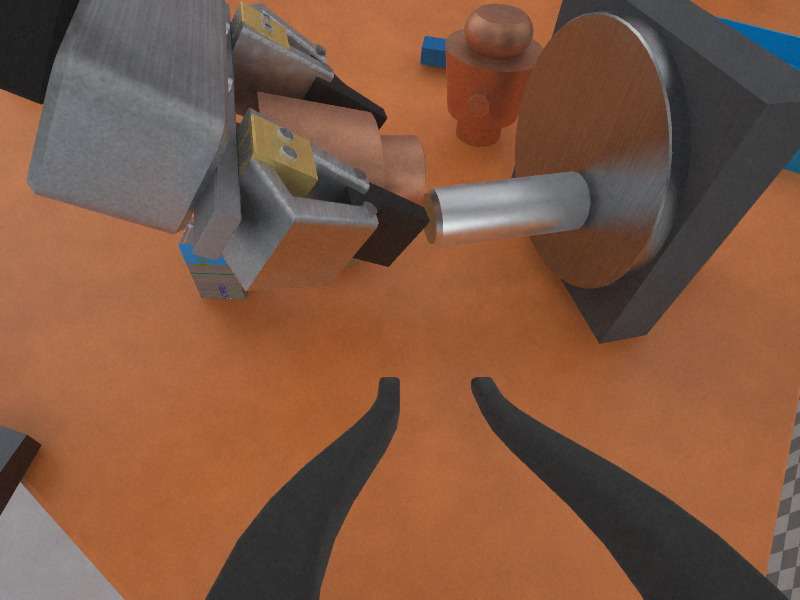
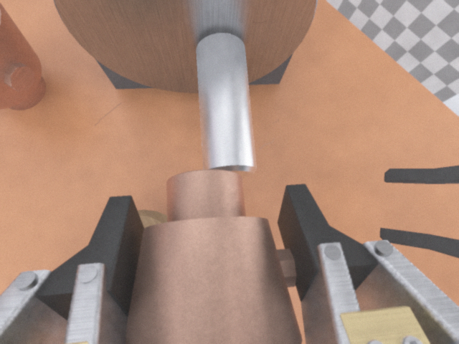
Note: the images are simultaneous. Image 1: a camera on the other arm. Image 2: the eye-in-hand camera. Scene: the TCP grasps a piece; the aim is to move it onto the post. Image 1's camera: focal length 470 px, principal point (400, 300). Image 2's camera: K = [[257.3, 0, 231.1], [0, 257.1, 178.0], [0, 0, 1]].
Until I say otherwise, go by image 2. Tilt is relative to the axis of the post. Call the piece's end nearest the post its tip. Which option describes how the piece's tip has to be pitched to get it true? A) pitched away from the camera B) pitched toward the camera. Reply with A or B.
B
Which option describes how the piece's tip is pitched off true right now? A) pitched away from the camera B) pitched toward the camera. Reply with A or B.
A
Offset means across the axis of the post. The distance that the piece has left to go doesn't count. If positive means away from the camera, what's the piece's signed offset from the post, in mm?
-13.8 mm
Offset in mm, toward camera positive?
13.8 mm
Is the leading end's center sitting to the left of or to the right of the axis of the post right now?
left
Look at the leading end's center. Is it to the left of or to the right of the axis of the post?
left
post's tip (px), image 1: (428, 219)
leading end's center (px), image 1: (414, 175)
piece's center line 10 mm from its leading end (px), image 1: (389, 175)
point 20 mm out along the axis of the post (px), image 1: (379, 225)
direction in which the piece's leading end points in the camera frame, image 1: [0.96, -0.10, 0.26]
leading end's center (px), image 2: (204, 181)
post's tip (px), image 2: (230, 175)
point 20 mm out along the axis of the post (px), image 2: (233, 220)
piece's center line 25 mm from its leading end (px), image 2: (208, 246)
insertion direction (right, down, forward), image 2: [-0.08, -0.98, 0.19]
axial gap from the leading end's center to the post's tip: 4.1 mm
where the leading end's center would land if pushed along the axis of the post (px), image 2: (204, 170)
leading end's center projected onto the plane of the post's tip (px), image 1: (424, 173)
